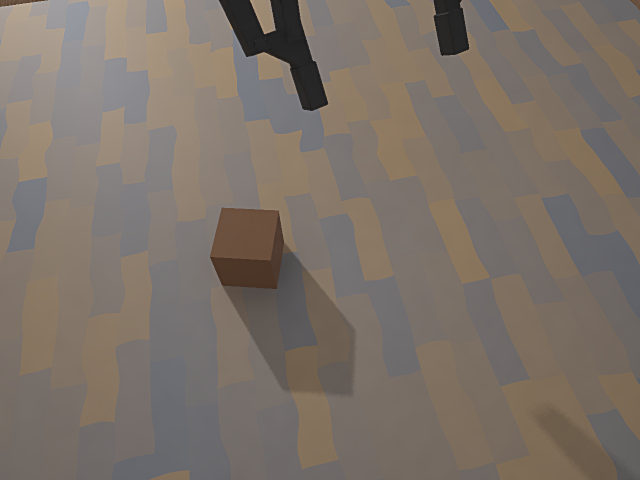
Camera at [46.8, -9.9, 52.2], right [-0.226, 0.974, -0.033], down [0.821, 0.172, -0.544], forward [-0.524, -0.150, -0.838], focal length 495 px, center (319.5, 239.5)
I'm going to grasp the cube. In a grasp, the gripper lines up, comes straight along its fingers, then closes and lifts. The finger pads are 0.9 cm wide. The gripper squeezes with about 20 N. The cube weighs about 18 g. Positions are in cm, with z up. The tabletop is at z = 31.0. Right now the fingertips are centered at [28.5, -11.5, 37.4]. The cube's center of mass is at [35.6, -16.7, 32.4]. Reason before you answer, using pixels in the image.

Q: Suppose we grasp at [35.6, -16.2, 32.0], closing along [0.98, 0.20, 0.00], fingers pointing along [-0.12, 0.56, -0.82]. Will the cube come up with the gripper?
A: Open fingertips: [254, 316] and [266, 200]
Their height above the table: 1.0 cm
Way in: clear.
The fingers overlap it by 2.4 cm from their tips.
Width at the pads: 2.7 cm
Once gripped, the pads press on it head-on.
Weight: about 18 g
Center of mass: [249, 248]
The pads can hold that.
Answer: Yes
